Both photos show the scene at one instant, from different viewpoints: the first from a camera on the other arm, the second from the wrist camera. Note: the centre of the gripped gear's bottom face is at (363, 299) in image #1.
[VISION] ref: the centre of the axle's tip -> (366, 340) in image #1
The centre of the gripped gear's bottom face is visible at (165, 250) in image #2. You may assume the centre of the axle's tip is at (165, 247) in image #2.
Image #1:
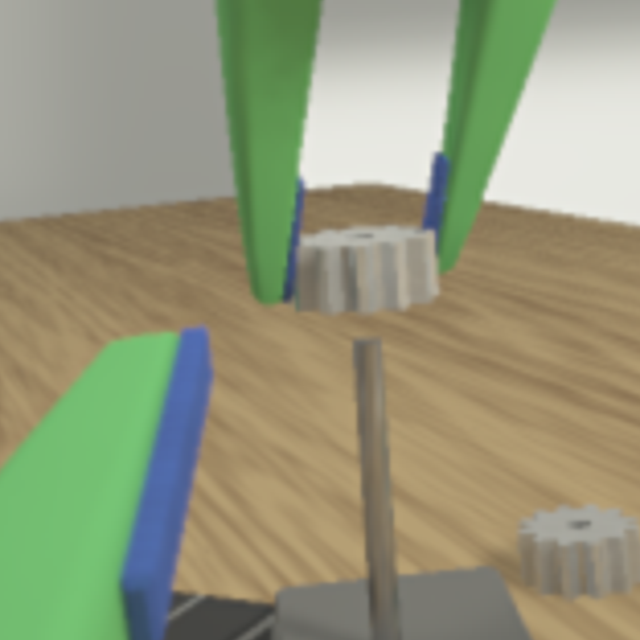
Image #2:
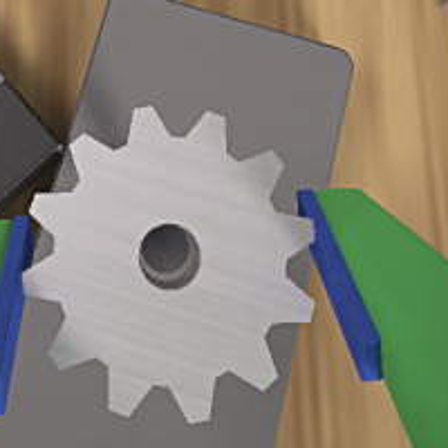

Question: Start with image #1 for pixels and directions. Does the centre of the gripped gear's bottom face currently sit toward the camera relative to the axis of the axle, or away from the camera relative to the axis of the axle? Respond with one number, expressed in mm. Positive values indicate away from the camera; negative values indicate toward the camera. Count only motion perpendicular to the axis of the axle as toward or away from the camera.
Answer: 0

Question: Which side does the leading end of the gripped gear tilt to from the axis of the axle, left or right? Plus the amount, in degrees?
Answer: 0°

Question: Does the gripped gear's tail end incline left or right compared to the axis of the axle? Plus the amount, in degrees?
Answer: 0°

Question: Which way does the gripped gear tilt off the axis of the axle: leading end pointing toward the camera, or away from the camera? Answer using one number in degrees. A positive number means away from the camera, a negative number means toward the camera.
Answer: 0

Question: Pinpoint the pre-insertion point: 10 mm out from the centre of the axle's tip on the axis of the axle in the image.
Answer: (363, 294)

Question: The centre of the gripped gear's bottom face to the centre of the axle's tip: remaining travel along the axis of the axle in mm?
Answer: 9 mm

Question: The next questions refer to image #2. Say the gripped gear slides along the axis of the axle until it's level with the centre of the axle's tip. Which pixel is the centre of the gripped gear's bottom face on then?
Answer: (163, 247)

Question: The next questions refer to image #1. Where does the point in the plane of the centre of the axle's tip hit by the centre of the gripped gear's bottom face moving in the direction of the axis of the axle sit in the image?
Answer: (366, 340)

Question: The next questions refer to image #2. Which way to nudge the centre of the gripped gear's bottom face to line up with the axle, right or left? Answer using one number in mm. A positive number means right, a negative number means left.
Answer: 0
